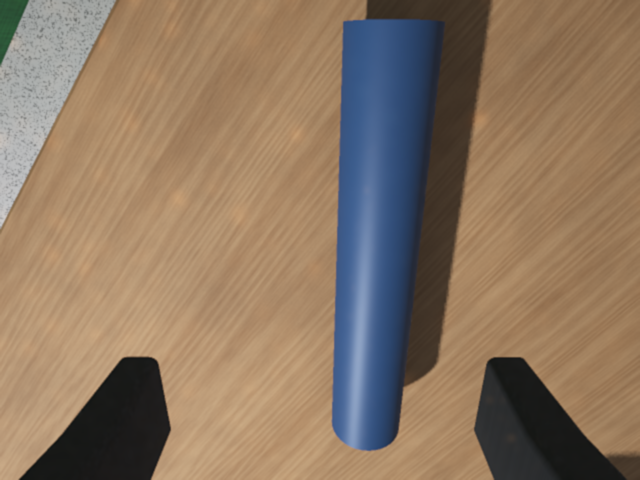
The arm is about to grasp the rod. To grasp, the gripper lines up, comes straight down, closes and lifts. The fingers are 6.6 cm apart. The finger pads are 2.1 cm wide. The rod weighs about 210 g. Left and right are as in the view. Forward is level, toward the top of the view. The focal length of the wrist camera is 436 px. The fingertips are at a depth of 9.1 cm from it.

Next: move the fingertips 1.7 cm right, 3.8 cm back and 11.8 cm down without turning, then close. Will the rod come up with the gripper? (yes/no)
yes

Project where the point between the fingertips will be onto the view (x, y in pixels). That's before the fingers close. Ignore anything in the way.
(356, 280)

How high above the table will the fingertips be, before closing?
1.5 cm

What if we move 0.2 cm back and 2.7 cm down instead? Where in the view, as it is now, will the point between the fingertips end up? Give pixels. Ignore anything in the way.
(322, 328)

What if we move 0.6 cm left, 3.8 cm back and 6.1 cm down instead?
(304, 355)

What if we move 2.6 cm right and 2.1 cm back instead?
(436, 467)

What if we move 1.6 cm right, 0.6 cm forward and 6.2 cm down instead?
(370, 248)

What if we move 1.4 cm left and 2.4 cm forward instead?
(249, 300)

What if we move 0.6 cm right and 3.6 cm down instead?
(344, 305)

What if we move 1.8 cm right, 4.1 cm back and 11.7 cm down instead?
(358, 285)
